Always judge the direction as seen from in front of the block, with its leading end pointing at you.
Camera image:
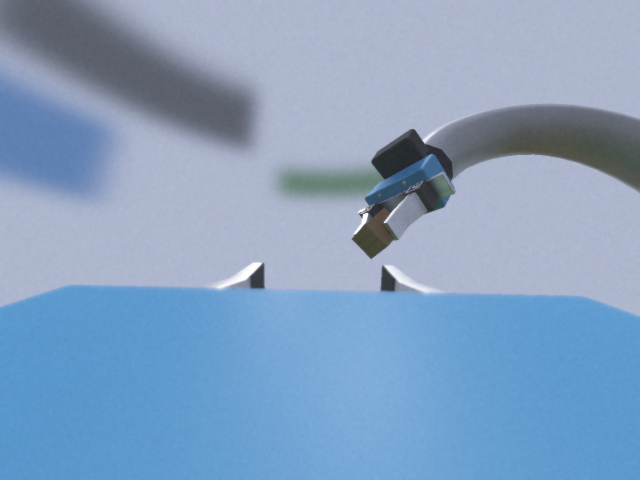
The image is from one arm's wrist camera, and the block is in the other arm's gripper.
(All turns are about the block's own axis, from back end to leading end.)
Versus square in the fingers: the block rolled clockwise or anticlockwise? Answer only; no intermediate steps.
anticlockwise
